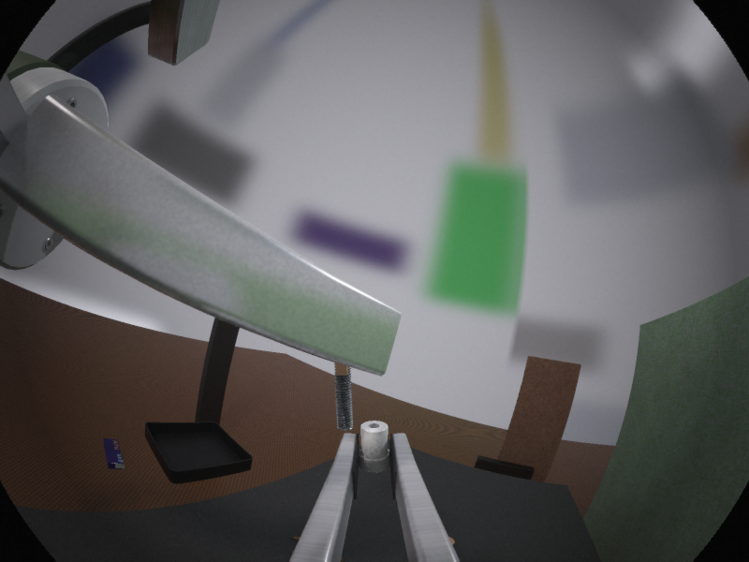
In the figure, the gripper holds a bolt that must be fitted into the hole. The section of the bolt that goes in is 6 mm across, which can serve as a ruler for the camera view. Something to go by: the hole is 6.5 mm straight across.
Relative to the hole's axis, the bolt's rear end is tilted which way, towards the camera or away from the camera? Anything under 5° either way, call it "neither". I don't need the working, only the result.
neither
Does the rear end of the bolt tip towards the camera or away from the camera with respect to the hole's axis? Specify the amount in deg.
Away, 2.3°
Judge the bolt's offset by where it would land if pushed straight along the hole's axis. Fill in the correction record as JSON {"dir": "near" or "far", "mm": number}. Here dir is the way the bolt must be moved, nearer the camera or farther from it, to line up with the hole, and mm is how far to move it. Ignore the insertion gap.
{"dir": "far", "mm": 51}
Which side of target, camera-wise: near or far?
Near.
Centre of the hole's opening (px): (374, 425)
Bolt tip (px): (345, 427)
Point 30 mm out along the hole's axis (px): (373, 377)
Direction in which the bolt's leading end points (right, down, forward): [0.02, 0.99, -0.14]
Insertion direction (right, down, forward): [0.01, 0.99, -0.10]
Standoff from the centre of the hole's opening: 24 mm
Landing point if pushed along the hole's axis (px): (347, 478)
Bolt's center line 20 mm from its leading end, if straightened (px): (343, 376)
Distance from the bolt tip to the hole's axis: 53 mm
